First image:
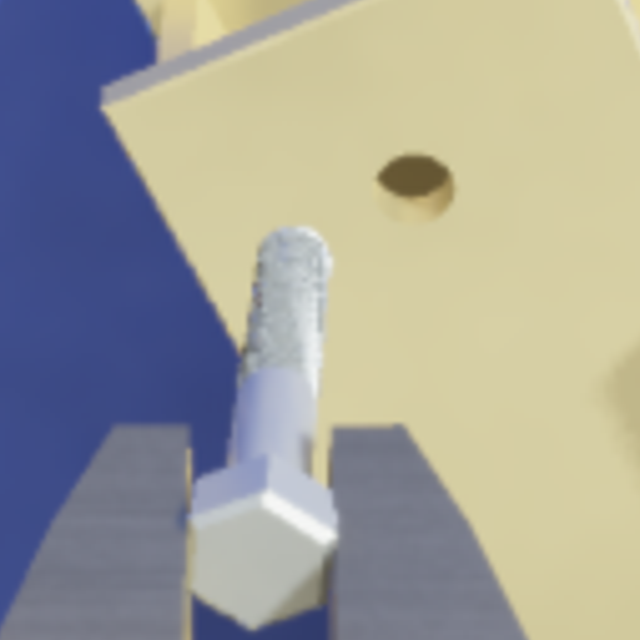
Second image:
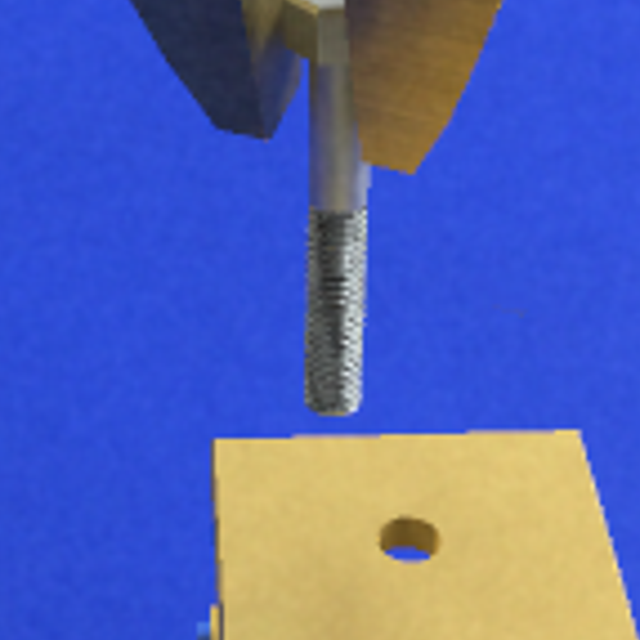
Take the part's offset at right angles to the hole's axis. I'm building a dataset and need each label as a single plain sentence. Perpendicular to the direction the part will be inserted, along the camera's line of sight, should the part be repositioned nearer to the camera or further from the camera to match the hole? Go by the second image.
It should be repositioned nearer to the camera.

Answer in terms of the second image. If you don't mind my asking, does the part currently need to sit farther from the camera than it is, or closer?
closer

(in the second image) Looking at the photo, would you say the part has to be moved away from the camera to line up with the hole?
No

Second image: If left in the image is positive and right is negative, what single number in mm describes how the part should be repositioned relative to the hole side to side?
-7.7 mm

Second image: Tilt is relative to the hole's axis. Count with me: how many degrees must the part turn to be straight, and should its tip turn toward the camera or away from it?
6 degrees, away from the camera.
